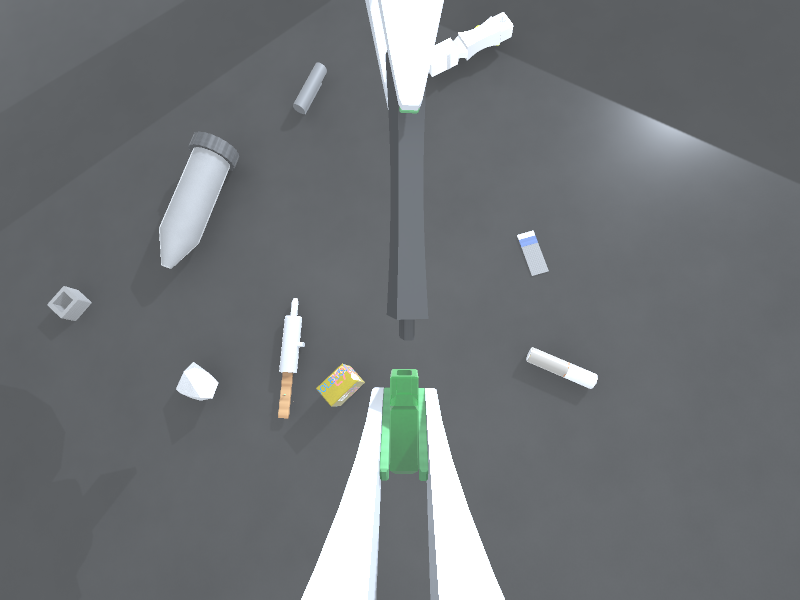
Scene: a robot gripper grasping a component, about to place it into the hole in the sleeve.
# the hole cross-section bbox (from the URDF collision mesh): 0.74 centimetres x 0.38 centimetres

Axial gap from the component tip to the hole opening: 7.8 mm
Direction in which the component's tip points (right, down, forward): [0.00, 1.00, 0.07]
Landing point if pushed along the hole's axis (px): (406, 367)
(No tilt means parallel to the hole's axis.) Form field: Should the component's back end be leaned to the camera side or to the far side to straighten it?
The back end should be leaned 3.0° to the far side.
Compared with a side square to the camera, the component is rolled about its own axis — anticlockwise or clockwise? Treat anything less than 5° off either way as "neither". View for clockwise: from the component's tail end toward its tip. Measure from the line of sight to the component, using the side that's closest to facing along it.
Anticlockwise
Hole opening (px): (404, 372)
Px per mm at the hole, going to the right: 4.0
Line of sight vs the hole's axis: 78.6°
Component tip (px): (406, 338)
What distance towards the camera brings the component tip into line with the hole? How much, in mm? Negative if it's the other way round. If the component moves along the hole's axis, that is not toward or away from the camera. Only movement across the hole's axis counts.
+7.5
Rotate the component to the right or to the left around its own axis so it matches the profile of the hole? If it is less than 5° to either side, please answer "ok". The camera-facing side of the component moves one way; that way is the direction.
Left
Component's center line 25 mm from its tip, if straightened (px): (407, 246)
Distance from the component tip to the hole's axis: 7.5 mm
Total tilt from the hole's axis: 3.0°
